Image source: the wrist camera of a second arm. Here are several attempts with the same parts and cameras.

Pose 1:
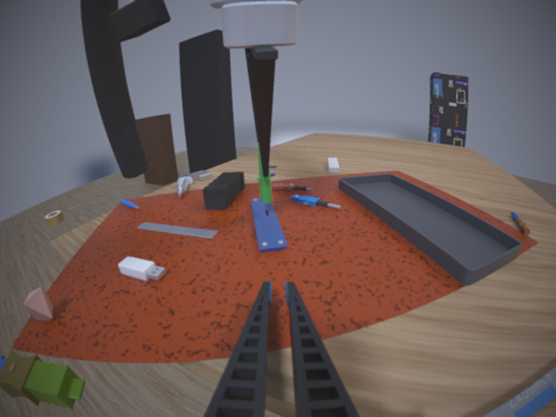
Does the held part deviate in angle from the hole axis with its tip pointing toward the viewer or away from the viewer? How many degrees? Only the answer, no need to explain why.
20° away
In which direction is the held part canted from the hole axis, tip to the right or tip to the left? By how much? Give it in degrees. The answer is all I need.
0°
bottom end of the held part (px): x=266, y=201
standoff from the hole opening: 13.3 mm

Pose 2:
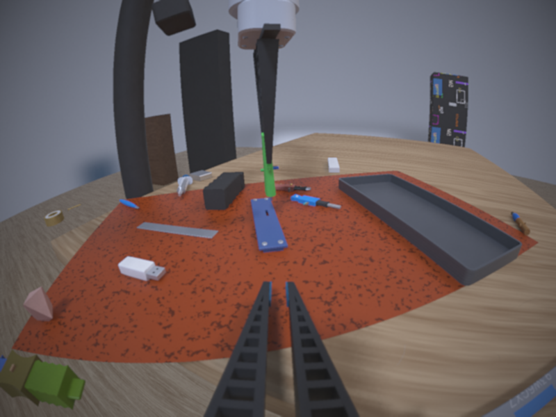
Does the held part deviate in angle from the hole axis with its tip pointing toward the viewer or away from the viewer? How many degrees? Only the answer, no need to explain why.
9° away
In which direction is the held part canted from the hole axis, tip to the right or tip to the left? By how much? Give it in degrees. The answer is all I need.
2° right
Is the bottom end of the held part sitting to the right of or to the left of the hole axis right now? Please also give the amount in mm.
5.2 mm right
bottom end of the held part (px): x=270, y=197
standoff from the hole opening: 17.8 mm

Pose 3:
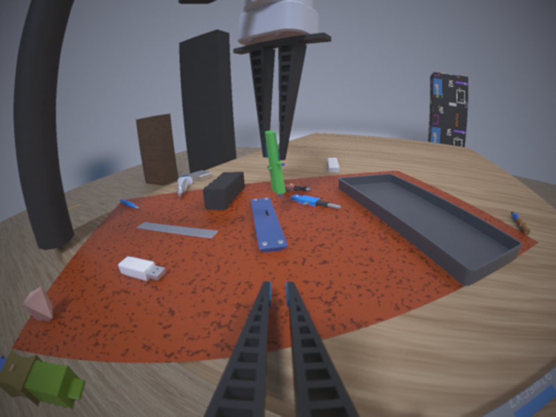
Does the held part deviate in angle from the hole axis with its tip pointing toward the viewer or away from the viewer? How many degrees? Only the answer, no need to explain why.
7° away
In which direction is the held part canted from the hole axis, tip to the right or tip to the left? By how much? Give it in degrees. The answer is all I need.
5° right
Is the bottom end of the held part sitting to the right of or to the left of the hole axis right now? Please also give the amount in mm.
14.8 mm right
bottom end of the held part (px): x=279, y=195
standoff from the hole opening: 19.2 mm

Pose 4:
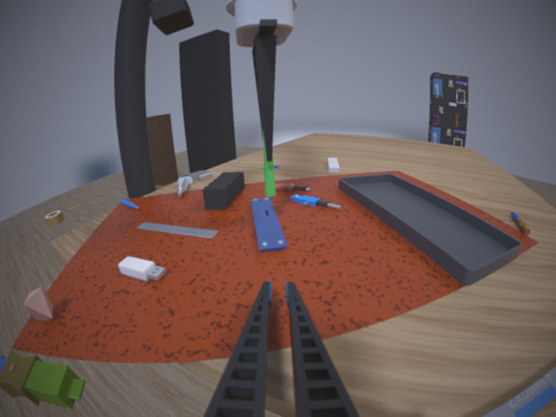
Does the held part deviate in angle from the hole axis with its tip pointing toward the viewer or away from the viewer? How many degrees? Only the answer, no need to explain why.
0°
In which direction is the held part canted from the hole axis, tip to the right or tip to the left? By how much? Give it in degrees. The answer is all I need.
0°
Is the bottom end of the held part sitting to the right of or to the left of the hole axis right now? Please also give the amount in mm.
4.8 mm right
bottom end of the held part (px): x=270, y=198
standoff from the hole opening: 20.3 mm

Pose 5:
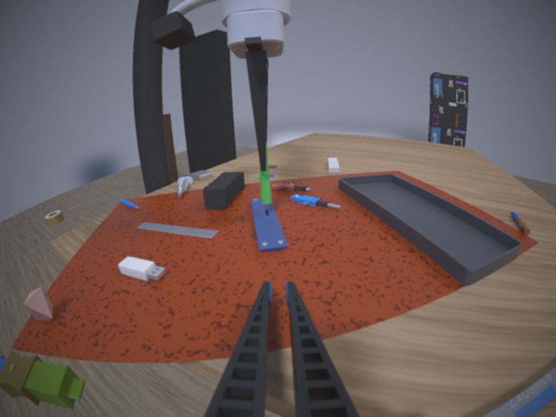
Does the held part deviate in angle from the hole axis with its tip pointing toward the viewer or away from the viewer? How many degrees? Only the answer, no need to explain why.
0°
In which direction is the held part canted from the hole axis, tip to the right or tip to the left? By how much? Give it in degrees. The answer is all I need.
0°
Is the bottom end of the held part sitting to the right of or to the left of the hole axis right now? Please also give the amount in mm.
0.0 mm
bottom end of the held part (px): x=266, y=206
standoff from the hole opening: 8.2 mm

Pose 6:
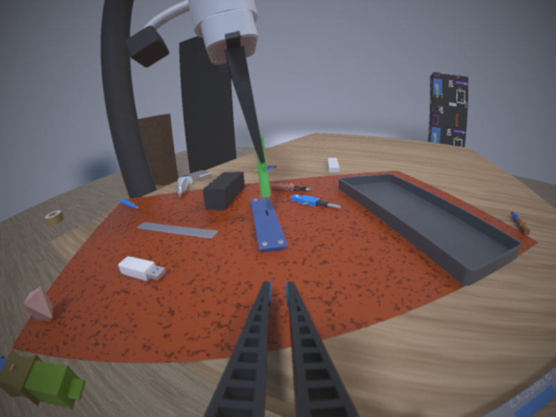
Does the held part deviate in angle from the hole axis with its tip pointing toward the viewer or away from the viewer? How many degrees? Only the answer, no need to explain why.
1° toward
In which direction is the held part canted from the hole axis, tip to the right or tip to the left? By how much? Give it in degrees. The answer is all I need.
3° right
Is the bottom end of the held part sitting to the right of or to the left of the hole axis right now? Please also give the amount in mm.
0.1 mm left
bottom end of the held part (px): x=266, y=199
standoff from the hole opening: 15.3 mm
